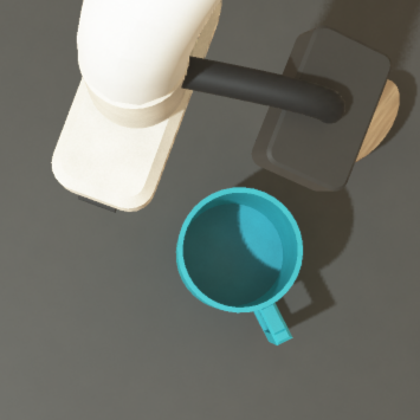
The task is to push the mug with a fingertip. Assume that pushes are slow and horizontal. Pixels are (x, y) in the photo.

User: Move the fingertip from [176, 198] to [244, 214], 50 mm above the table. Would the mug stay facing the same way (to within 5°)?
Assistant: No.
